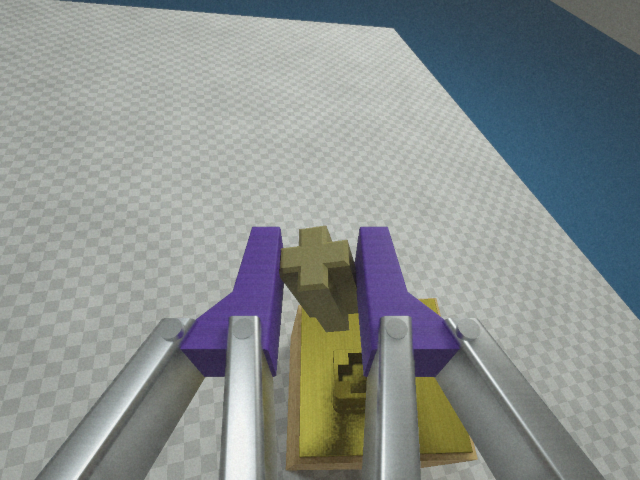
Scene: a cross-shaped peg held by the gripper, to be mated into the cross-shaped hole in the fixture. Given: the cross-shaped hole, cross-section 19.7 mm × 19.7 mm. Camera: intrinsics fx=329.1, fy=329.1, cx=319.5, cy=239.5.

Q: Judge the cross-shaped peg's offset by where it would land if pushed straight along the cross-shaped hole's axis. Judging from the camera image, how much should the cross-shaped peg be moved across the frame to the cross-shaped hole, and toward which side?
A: 8 mm toward the right
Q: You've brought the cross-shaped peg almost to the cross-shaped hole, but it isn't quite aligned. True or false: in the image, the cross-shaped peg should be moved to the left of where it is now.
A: False
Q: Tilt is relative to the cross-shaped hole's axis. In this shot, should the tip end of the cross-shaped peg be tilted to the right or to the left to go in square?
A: It should be tilted to the left.
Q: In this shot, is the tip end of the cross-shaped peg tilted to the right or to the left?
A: It's tilted to the right.
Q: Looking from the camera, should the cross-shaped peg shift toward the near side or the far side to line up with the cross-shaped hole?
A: Near side
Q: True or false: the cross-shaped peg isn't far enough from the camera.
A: False
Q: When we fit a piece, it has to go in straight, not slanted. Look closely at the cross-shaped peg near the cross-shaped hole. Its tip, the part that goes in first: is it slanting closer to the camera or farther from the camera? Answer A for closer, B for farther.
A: B
